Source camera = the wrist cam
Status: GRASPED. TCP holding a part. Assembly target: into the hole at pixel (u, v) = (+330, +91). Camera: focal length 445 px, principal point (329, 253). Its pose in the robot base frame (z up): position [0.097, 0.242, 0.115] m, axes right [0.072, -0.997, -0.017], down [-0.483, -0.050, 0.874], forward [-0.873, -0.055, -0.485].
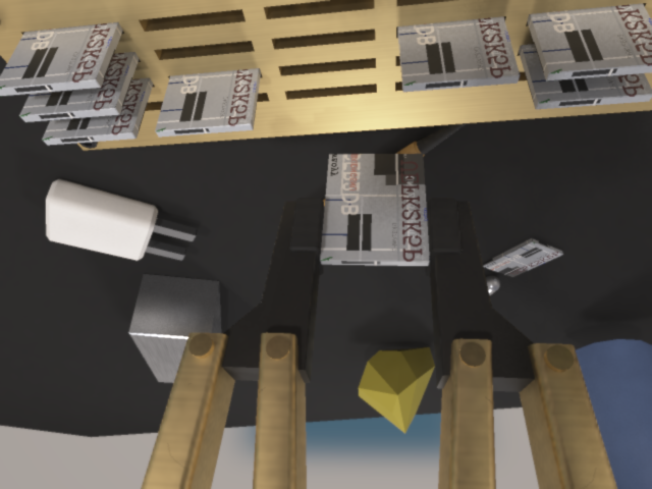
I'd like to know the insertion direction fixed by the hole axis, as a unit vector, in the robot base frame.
[0.00, 0.00, -1.00]
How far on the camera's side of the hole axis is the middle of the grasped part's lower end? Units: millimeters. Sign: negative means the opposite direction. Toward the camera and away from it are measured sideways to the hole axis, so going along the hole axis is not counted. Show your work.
Leading end at (375, 156), hole at (330, 91)
Gap along the axis ≈ 18.9 mm
Pushed straight in, it lands at (373, 104)
Its miss has a component of 13.7 px away from the camera
Scale that way ≈ 2.86 px/mm
Offset = 13.7 / 2.86 = 4.8 mm
So: -4.8
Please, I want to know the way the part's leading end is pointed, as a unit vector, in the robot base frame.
[-0.03, -0.05, -1.00]
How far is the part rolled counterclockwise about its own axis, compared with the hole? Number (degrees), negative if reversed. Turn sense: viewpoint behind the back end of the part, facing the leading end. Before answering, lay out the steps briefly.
Across its leading end, its midline runs from (329, 156) to (422, 155)
Matched to the hole, that would run from (329, 157) to (422, 154)
So it's rolled about 2° clockwise
So: -2
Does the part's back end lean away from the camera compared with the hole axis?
no
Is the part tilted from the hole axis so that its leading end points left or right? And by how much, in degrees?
right, 3°
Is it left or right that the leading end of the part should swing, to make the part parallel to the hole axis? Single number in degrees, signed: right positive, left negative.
-3
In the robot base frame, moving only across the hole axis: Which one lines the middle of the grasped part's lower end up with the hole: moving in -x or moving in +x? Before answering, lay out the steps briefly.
Move right ≈ -11.7 mm, along [0.12, -0.99, 0.00]
Move away from the camera ≈ -4.8 mm, along [-0.99, -0.12, 0.00]
x: -11.7 × 0.12 + -4.8 × -0.99 = 3.3 mm
So: +x
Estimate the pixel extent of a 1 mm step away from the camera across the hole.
3.0
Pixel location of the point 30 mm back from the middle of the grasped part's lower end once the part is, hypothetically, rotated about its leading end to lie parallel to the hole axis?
(380, 258)
